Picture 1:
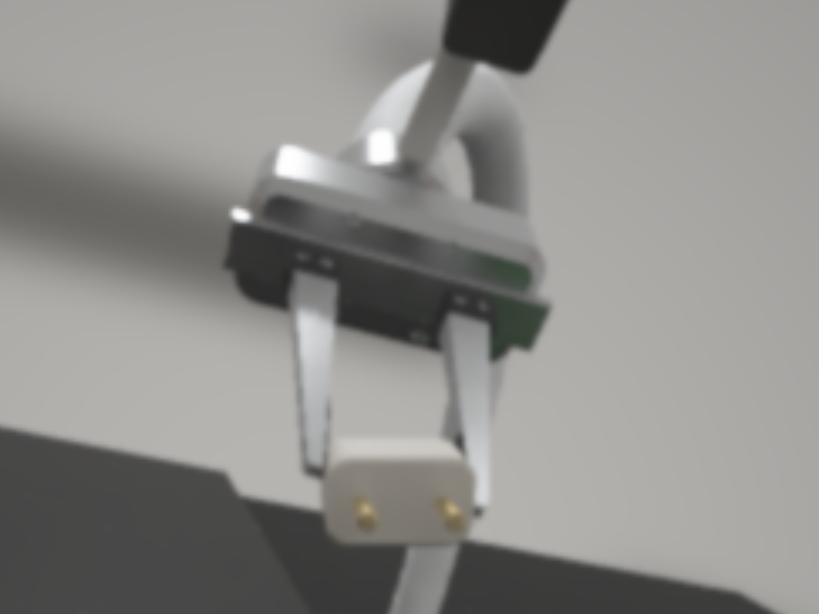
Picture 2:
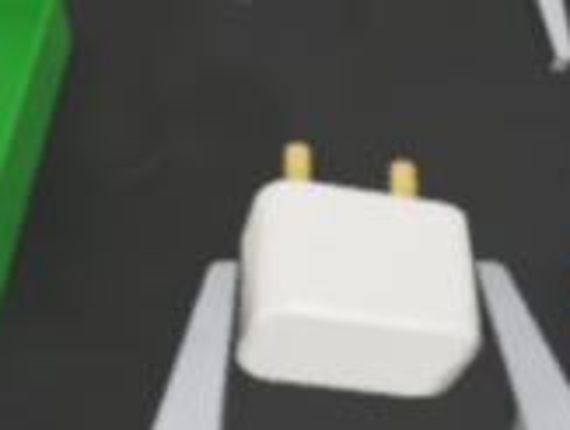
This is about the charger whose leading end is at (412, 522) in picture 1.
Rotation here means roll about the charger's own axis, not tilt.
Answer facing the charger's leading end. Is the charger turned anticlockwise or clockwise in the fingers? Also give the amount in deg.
14° anticlockwise
